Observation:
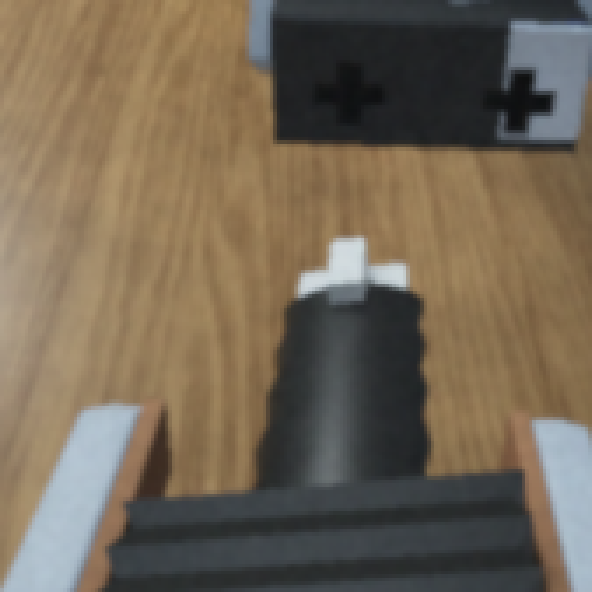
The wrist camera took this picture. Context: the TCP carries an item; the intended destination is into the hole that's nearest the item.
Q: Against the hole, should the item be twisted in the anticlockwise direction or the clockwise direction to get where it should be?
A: clockwise

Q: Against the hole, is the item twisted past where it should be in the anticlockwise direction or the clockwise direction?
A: anticlockwise

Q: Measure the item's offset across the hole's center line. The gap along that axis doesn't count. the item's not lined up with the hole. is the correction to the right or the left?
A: to the left

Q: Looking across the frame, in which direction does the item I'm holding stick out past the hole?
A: To the right.

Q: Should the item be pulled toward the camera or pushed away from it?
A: pushed

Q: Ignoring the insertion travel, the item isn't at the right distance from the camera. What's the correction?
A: Move it farther from the camera.

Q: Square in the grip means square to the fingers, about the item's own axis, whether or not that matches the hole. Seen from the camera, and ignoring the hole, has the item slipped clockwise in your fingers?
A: No

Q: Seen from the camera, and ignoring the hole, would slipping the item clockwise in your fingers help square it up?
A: Yes
